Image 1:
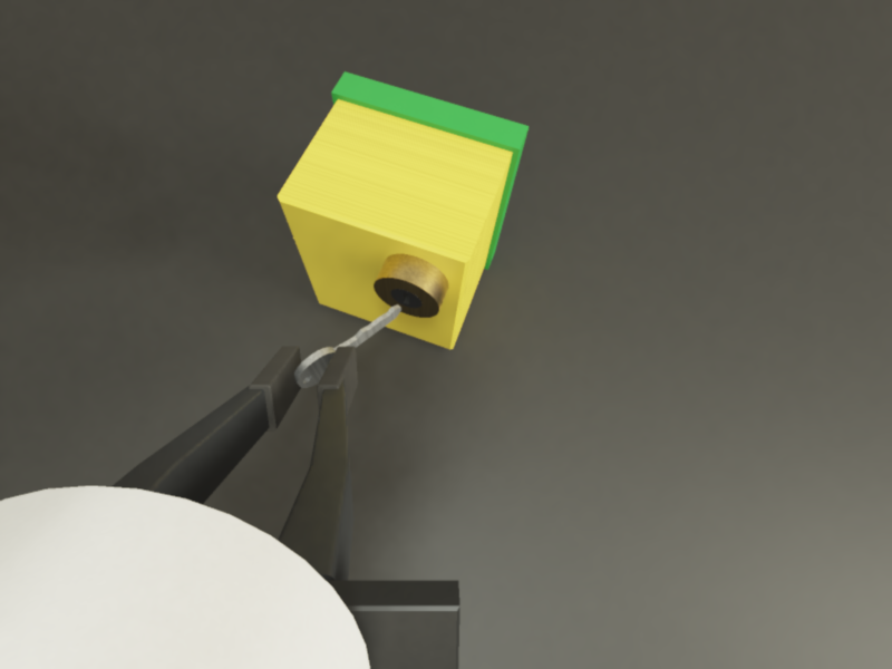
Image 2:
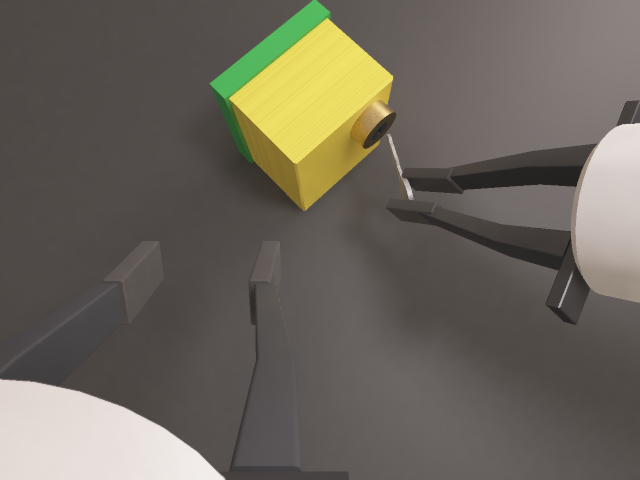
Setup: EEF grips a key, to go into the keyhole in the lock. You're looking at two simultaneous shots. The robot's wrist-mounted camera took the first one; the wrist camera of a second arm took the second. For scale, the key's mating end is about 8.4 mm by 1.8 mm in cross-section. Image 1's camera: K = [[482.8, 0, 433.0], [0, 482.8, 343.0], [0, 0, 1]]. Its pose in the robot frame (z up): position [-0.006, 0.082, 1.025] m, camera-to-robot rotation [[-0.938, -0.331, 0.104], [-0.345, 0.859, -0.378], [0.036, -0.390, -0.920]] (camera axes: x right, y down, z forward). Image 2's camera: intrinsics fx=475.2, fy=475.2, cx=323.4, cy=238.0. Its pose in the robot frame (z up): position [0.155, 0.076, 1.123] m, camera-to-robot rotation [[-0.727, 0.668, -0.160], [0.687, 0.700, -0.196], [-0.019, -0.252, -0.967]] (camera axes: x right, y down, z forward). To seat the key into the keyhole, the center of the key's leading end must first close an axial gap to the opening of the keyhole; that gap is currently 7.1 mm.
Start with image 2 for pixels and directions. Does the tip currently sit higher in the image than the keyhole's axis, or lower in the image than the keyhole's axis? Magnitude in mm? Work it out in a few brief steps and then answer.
Tip at (388, 134), keyhole at (379, 130)
Gap along the axis ≈ 7.1 mm
Pushed straight in, it lands at (380, 127)
Its miss has a component of 2.9 px toward the top of the picture
Scale that way ≈ 1.6 px/mm
Offset = 2.9 / 1.6 = 1.8 mm
So: higher, 1.8 mm

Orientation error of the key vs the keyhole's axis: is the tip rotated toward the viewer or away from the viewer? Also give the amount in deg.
away, 12 deg

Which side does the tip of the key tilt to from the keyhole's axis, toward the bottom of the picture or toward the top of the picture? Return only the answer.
up

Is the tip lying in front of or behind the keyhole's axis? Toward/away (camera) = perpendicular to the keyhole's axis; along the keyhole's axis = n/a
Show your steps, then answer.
Image 2: tip at (388, 134), keyhole at (379, 130)
Image 1: tip at (399, 307), keyhole at (406, 298)
Let g be the gap along the axis, d the offset away from image 2's camera, and s the offset downward in image 2
s ≈ -1.8 mm
In image 2 it looks 5.8 mm out along the axis: 0.96 g + 0.27 d = 5.8
In image 1 it looks -1.0 mm across the axis (right is positive): 0.58 d - 0.81 s = -1.0
Solving: g = 7.2 mm, d = -4.2 mm
So: in front

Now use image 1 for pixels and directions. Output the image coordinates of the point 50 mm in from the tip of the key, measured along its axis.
(298, 381)

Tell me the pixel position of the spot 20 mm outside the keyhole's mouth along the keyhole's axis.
(388, 338)

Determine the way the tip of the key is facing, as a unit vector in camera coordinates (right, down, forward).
[0.76, -0.59, 0.27]

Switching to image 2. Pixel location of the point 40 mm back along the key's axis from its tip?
(406, 192)

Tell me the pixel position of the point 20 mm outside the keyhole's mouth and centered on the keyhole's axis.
(401, 151)

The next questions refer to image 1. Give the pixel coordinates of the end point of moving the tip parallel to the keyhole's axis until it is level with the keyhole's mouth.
(405, 293)
